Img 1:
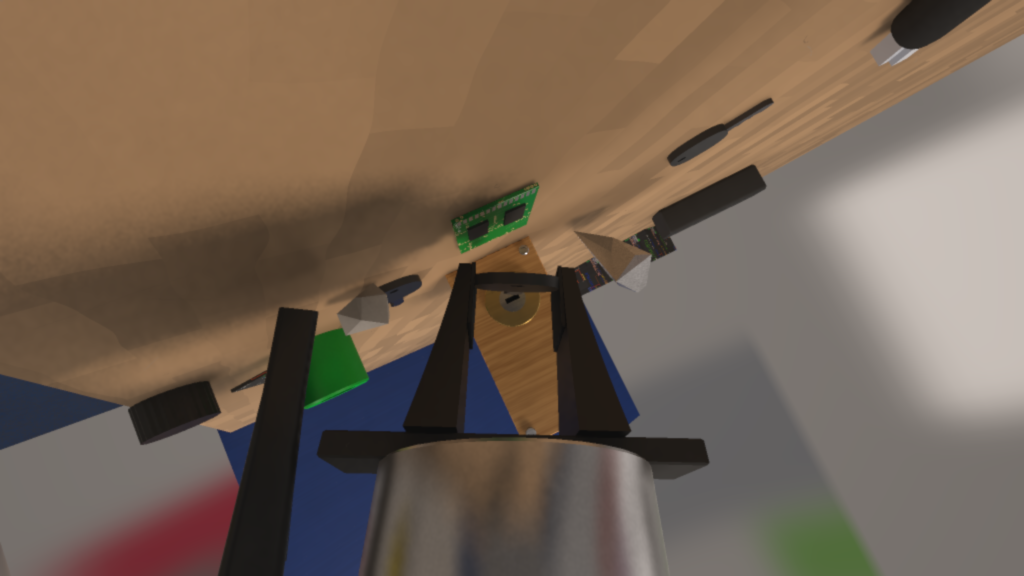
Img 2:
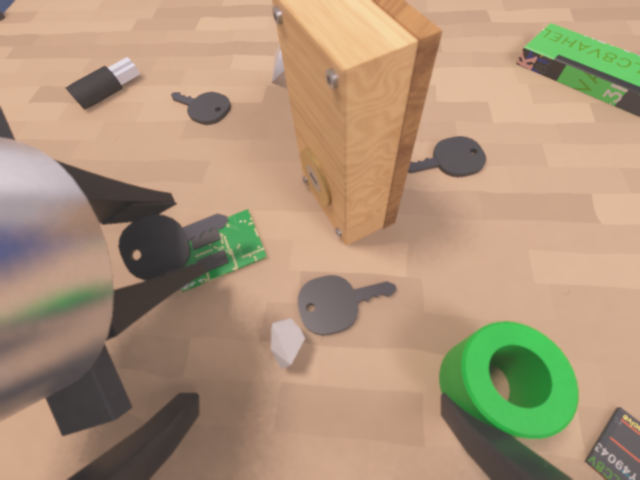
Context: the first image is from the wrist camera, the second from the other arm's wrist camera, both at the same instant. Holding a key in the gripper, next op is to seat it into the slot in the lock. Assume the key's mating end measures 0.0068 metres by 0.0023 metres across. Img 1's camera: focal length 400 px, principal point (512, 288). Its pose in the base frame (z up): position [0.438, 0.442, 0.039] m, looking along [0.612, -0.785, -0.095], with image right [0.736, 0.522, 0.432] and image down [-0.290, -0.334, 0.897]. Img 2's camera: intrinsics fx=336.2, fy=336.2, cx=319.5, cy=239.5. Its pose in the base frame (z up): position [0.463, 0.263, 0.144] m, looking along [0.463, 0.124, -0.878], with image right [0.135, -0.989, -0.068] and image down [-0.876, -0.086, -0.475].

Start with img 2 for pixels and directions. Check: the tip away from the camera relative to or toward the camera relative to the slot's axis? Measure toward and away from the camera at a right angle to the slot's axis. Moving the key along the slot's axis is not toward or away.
Toward
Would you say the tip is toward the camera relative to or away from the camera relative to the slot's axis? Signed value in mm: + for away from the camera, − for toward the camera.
-1
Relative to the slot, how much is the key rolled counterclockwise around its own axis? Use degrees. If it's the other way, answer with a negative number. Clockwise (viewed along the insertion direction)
-28
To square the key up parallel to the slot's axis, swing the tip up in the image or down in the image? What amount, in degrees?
2 degrees up
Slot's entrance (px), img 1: (512, 298)
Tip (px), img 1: (511, 291)
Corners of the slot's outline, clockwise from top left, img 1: (504, 299), (517, 293), (520, 297), (507, 304)
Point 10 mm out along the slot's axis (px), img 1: (512, 296)
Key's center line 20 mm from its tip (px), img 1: (514, 286)
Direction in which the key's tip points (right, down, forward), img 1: [-0.04, 0.09, 0.99]
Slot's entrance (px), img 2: (313, 178)
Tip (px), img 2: (227, 218)
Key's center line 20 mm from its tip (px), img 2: (181, 236)
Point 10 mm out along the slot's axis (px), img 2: (293, 187)
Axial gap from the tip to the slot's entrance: 41 mm
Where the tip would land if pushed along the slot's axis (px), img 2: (314, 179)
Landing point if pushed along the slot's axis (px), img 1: (511, 300)
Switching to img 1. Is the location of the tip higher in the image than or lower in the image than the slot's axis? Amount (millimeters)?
1 mm lower
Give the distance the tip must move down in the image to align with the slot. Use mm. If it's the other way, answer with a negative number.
-1
